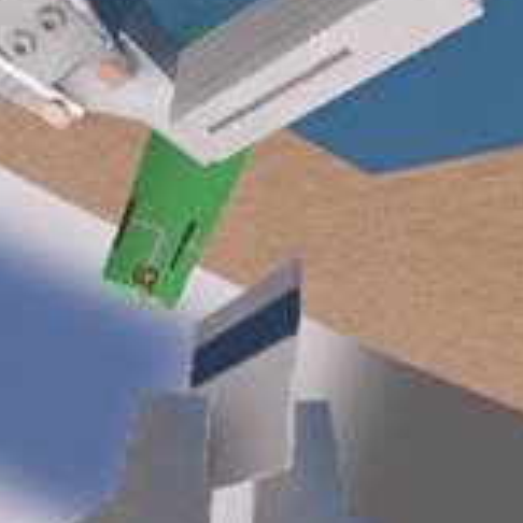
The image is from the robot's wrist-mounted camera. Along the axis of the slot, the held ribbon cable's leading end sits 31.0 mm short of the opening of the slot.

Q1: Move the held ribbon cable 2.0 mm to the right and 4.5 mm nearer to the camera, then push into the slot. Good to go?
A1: No. Tilt the held ribbon cable's back end 7° nearer to the camera, pivoting on its leading end. Turn it 17° clockwise, as seen from its back end. Then make that move, and push it straight in.

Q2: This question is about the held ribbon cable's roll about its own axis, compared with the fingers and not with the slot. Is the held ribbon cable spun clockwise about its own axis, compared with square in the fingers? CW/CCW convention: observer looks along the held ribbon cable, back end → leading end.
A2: Yes

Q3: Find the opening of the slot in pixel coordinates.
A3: (275, 94)

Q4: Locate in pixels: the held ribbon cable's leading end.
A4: (244, 294)

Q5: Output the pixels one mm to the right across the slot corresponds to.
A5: 6.8

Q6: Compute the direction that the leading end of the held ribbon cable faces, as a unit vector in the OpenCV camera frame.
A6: [0.01, -0.78, 0.63]

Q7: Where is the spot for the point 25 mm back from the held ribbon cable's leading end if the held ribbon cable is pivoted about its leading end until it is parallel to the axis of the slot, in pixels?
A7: (231, 474)

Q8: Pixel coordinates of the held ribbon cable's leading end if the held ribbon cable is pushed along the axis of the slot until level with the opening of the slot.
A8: (259, 113)
